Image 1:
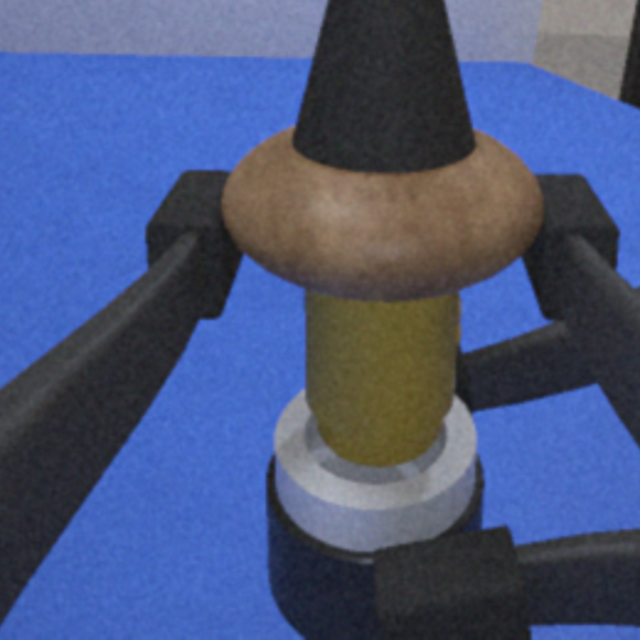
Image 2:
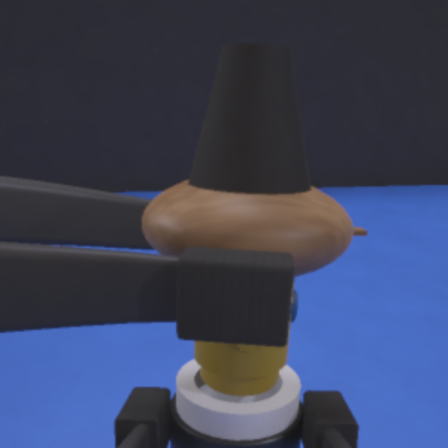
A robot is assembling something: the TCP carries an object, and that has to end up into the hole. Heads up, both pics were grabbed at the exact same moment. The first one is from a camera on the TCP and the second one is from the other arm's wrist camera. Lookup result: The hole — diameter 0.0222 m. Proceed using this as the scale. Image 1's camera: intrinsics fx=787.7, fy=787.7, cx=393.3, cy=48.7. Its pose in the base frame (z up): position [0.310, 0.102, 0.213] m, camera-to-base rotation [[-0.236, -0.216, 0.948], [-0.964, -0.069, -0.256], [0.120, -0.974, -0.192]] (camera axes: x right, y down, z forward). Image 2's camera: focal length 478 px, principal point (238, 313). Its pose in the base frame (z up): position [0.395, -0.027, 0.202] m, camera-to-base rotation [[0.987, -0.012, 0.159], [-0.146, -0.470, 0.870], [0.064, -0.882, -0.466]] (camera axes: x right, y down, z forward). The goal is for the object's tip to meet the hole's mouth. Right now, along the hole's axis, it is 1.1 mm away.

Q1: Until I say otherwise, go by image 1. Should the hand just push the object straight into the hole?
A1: Yes. It's lined up and straight, so push it straight in.
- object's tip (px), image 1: (379, 423)
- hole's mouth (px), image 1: (375, 430)
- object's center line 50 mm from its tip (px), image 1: (384, 114)
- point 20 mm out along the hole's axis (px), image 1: (377, 313)
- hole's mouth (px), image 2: (238, 379)
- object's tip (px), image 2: (239, 376)
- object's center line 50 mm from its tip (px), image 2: (250, 167)
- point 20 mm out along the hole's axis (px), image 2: (242, 304)
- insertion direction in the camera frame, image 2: [-0.05, 0.93, 0.37]
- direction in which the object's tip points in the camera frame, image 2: [-0.05, 0.93, 0.37]
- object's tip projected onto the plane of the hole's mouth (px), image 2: (239, 380)
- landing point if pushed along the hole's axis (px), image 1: (379, 429)
